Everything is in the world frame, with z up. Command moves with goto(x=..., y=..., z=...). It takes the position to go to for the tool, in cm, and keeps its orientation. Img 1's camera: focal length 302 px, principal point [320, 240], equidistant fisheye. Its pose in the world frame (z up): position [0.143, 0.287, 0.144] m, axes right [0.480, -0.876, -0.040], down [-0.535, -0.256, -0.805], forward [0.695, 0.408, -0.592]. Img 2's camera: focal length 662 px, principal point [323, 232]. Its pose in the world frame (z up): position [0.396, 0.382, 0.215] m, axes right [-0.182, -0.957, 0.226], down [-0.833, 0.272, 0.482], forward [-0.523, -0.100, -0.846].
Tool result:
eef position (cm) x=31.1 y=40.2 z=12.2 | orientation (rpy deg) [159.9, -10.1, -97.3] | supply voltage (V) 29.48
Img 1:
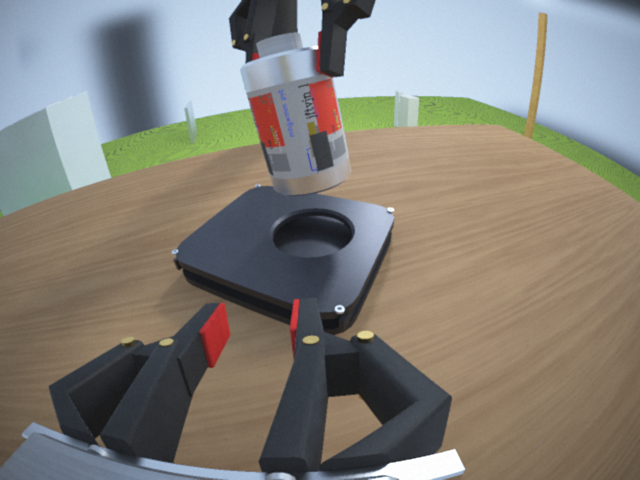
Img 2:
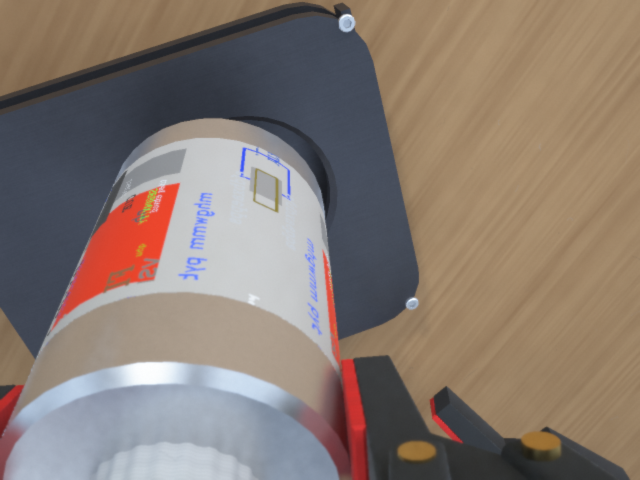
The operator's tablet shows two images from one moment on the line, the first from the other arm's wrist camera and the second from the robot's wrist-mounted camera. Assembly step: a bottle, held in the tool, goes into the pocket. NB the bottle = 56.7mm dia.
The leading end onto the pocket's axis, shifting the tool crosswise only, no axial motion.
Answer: goto(x=29.4, y=39.5, z=12.2)
